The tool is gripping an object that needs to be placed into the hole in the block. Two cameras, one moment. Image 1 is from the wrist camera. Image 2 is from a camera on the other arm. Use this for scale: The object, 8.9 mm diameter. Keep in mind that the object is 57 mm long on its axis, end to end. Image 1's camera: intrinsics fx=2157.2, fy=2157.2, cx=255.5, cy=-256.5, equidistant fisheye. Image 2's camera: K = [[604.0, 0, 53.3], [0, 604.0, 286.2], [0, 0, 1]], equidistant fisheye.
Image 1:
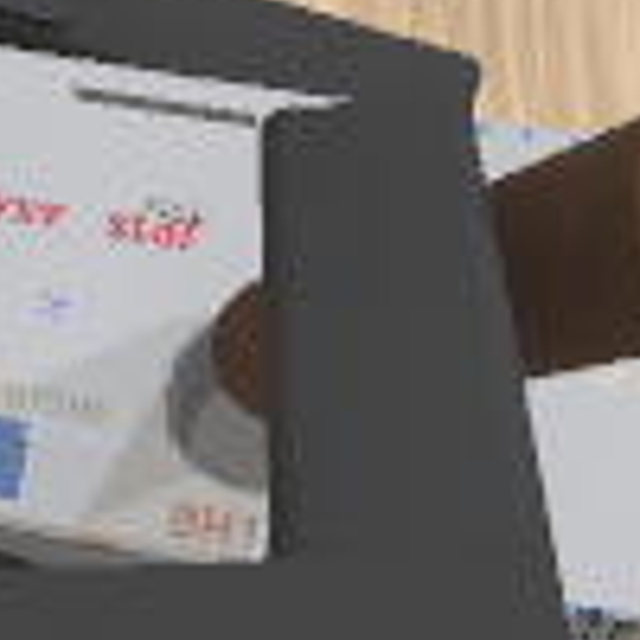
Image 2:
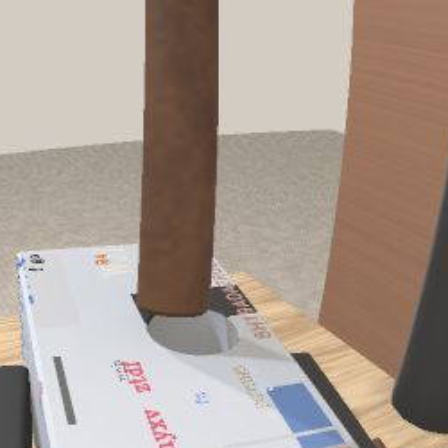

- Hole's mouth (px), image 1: [259, 398]
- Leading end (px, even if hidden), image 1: [281, 350]
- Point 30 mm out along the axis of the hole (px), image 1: [237, 263]
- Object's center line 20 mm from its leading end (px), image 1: [395, 316]
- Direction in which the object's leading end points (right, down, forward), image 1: [-0.28, 0.35, 0.90]
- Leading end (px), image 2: [172, 310]
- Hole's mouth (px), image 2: [193, 327]
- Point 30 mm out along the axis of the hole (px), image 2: [215, 80]
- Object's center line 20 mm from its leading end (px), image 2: [180, 144]
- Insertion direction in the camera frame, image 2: [0.02, 0.88, 0.48]
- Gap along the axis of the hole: 2.1 mm
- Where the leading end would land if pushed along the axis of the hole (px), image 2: [171, 325]
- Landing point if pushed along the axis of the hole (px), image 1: [282, 358]

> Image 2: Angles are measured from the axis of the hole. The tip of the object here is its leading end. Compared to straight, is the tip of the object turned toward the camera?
Yes

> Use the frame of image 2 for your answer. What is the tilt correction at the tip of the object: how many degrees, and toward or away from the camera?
20° away from the camera

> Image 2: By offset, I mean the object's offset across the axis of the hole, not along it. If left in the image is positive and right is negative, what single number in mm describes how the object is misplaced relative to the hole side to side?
+2.8 mm

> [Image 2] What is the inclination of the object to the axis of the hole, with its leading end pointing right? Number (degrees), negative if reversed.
2

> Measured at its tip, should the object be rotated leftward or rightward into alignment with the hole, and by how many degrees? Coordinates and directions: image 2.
Leftward, 2°

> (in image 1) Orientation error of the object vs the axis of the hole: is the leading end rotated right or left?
Left

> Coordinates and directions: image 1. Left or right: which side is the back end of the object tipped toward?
Right
